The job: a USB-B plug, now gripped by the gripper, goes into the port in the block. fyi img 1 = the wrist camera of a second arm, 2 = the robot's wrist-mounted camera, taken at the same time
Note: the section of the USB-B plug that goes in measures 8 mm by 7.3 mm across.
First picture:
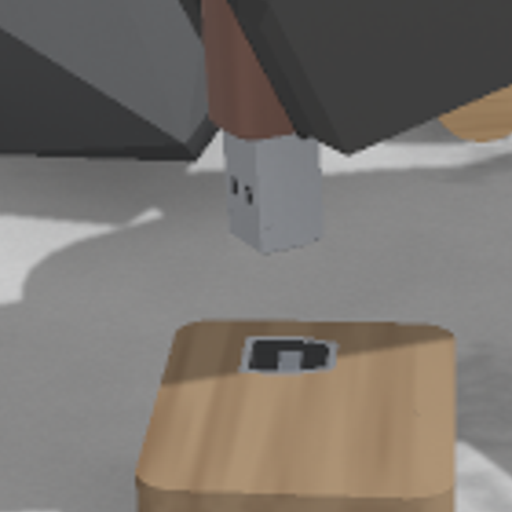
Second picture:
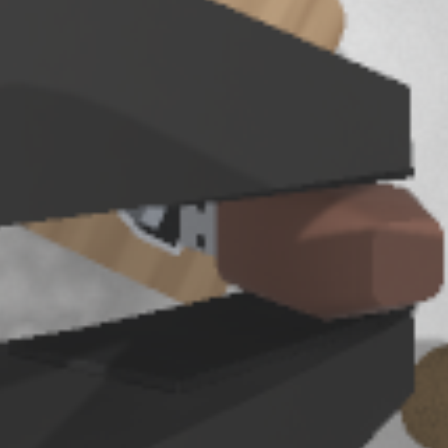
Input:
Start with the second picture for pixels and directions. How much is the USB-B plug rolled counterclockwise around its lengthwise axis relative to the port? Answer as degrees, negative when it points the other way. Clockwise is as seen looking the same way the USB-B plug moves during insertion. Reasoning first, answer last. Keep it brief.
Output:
Across its leading end, its midline runs from (210, 176) to (211, 253)
Matched to the port, that would run from (226, 180) to (194, 250)
So it's rolled about 28° counterclockwise
Final answer: +28
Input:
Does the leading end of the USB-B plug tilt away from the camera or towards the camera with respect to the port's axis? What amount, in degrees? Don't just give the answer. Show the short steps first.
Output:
If it were straight, the USB-B plug would be seen about 23° from end-on
It's seen about 26° from end-on
Its back end leans 26 - 23 = 3° away from the camera, so its leading end points towards the camera
Final answer: 3° towards
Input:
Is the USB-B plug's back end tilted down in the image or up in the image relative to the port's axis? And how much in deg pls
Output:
1° down
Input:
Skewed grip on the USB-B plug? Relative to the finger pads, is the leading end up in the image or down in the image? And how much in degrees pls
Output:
2° up
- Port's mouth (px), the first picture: (289, 355)
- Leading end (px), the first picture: (278, 238)
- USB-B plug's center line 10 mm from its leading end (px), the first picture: (273, 142)
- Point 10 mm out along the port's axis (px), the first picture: (288, 262)
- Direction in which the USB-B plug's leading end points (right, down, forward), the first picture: [0.10, 0.94, 0.33]
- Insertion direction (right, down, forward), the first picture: [0.06, 0.94, 0.34]
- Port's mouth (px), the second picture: (162, 200)
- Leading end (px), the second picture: (210, 215)
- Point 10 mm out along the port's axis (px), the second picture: (194, 207)
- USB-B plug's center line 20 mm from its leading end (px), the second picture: (308, 239)
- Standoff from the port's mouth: 12.5 mm
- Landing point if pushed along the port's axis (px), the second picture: (168, 205)
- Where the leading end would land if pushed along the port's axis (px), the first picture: (279, 354)
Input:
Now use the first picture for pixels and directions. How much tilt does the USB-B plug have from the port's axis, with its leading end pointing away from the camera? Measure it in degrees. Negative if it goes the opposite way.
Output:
0
